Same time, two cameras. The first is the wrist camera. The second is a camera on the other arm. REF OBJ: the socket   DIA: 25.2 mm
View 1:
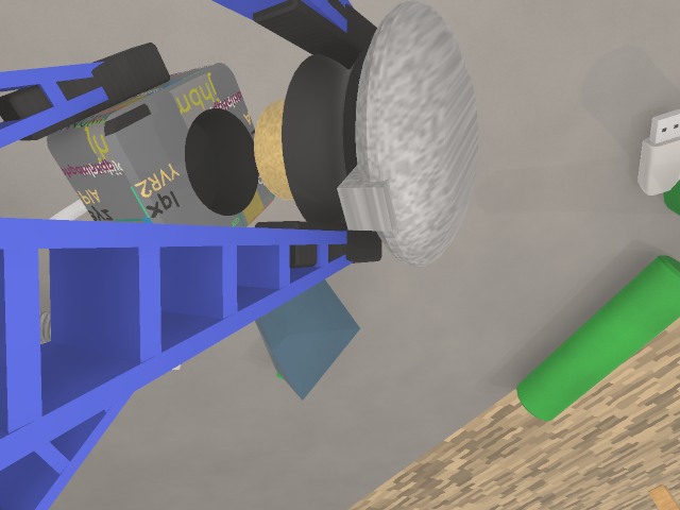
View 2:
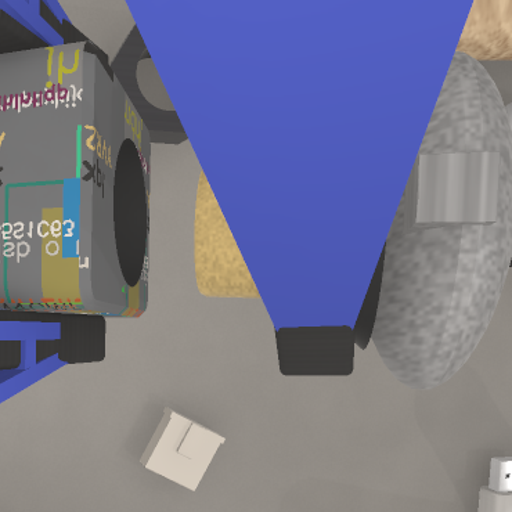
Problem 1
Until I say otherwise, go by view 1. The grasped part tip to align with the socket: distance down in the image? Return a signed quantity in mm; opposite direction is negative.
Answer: 1.2
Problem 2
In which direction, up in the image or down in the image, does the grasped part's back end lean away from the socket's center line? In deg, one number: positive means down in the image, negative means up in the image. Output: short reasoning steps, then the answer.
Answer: Tip at (283, 151)
30 mm back along its center line: (400, 143)
If it were straight, that would be at (400, 137)
The difference has a component of 5.5 px down in the image
At about 4.89 px/mm, that's 5.5 / 4.89 = 1.1 mm
Its back end leans asin(1.1 / 30) = 2° that way, so its tip points up in the image
=> 2
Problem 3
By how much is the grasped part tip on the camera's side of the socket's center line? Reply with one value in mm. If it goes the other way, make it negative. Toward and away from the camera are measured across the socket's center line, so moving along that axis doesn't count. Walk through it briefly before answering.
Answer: View 1: tip at (283, 151), socket at (225, 163)
View 2: tip at (203, 230), socket at (131, 214)
Let g be the gap along the axis, d the offset away from view 1's camera, and s the offset downward in view 1
s ≈ -1.2 mm
In view 1 it looks 14.0 mm out along the axis: 0.74 g + 0.67 d = 14.0
In view 2 it looks 12.8 mm out along the axis: 0.97 g + 0.19 d - 0.12 s = 12.8
Solving: g = 11.4 mm, d = 8.3 mm
=> -8.3
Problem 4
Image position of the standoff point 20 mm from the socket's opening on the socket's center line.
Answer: (295, 155)
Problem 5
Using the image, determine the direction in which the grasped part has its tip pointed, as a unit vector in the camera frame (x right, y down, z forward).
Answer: [-0.88, -0.05, 0.47]
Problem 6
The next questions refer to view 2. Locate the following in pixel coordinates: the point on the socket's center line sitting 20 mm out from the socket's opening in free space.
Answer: (252, 208)
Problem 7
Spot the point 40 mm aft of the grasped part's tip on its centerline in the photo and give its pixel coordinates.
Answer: (462, 228)
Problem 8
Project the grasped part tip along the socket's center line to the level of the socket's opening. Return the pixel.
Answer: (141, 233)
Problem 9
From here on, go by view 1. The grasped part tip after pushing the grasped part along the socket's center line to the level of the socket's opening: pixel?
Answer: (247, 155)
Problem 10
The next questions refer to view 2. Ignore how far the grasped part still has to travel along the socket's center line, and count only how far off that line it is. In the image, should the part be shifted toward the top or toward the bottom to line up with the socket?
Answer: Toward the top
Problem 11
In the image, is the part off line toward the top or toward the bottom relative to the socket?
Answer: Toward the bottom
